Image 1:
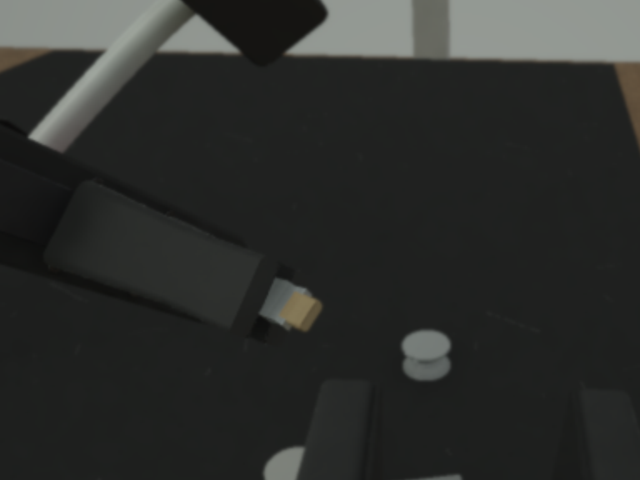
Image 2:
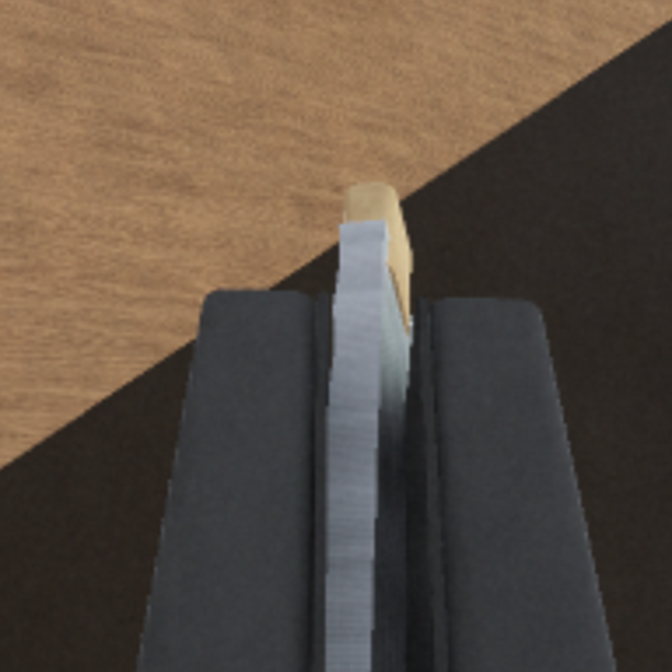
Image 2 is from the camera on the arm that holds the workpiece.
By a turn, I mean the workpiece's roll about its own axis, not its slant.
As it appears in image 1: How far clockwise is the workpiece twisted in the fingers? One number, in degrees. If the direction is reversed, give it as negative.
14
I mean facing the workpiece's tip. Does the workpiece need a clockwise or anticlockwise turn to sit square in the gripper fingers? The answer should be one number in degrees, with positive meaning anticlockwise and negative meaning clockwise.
14
